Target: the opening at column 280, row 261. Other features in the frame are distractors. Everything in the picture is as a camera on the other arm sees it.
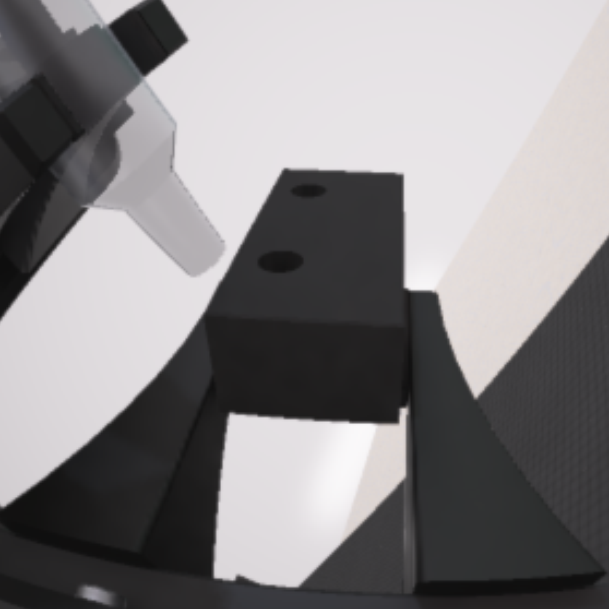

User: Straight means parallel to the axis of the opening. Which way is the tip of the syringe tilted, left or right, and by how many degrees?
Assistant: Right, 32.5 degrees
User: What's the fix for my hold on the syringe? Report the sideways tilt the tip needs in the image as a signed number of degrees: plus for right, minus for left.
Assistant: -32.5°
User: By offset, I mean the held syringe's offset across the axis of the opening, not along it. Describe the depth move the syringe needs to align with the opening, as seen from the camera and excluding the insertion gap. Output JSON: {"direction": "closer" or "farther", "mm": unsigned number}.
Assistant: {"direction": "farther", "mm": 21.4}
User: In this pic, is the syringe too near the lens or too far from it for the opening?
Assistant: Too near
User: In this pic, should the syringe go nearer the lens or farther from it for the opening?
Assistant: Farther
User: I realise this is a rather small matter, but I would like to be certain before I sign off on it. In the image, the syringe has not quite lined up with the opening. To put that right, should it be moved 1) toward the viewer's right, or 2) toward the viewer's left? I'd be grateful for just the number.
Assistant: 1
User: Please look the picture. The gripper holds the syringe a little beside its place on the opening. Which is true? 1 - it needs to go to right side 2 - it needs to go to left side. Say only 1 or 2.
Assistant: 1
